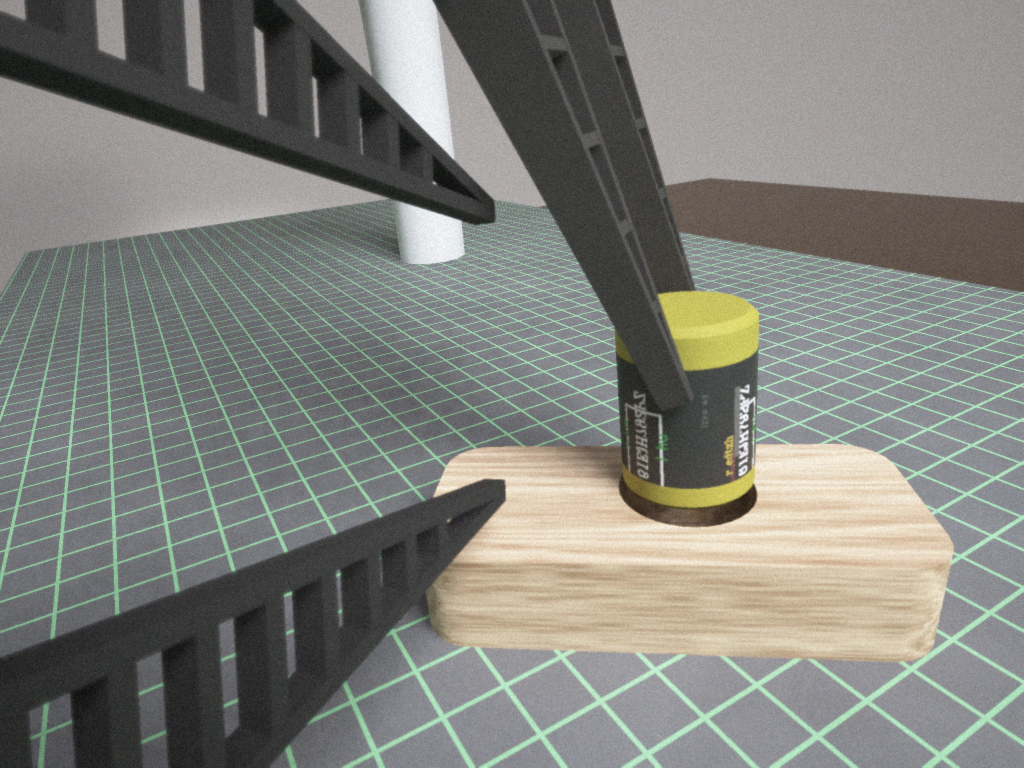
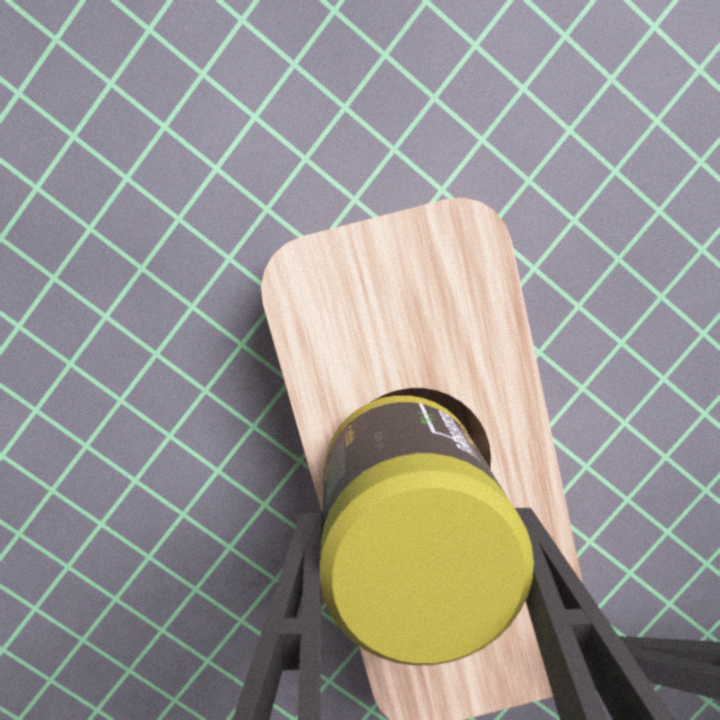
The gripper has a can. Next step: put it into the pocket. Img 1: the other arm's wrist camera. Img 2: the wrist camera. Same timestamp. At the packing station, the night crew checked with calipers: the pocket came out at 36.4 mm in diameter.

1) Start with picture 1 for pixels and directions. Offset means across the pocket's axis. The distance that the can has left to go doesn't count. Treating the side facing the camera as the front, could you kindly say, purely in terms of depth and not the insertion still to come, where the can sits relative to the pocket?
Behind it
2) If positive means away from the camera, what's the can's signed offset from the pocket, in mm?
+3.7 mm
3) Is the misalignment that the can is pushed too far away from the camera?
Yes
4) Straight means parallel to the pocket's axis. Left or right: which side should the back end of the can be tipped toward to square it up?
Right
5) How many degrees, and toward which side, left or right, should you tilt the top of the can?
2 degrees, right
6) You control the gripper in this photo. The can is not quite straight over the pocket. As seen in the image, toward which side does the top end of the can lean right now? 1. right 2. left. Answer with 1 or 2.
2
